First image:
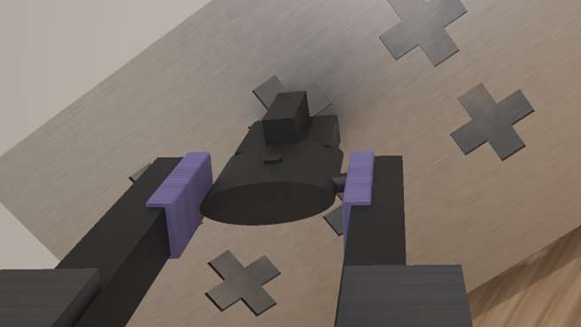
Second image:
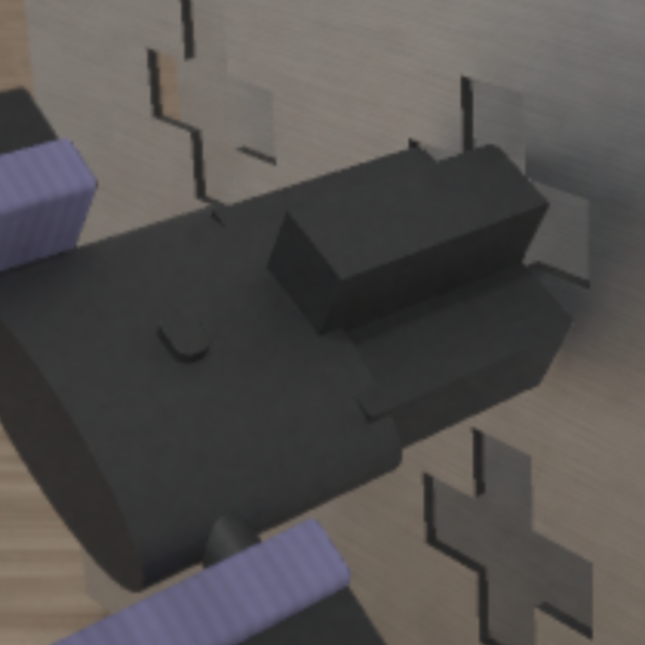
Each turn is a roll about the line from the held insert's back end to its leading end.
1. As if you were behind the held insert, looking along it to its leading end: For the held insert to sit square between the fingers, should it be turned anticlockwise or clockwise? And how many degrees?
clockwise, 5°
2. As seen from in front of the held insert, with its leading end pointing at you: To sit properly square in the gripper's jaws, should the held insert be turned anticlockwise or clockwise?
anticlockwise
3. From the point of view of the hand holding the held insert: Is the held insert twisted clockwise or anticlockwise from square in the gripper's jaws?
anticlockwise
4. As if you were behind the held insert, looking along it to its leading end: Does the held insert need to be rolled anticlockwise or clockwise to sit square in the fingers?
clockwise
